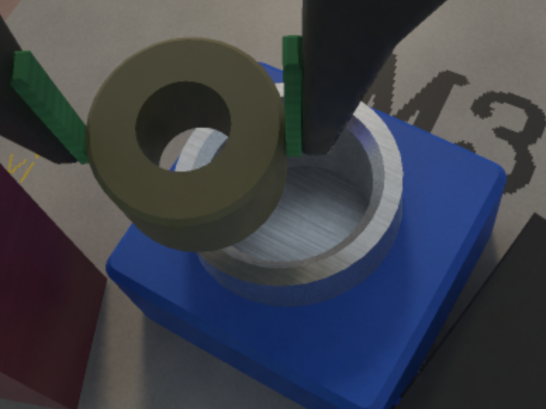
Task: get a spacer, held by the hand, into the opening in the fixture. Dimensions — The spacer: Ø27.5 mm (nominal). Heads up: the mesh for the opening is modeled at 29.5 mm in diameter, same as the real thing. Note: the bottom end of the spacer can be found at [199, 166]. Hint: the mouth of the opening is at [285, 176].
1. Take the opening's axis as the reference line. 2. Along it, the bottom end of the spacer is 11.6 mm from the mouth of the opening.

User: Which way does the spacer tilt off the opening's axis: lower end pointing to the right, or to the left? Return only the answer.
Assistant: Left
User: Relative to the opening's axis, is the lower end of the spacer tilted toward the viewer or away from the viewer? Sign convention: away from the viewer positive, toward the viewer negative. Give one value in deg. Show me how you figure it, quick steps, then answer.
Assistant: Lower end at [199, 166]
10 mm back along its center line: [191, 145]
If it were straight, that would be at [184, 133]
The difference has a component of 13.3 px toward the viewer
At about 5.63 px/mm, that's 13.3 / 5.63 = 2.4 mm
Its top leans asin(2.4 / 10) = 14° that way, so its lower end points away from the viewer
=> 14
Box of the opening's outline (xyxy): [201, 105, 372, 256]
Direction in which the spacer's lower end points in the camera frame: [-0.01, 0.15, 0.99]
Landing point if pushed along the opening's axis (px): [215, 199]
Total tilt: 14°
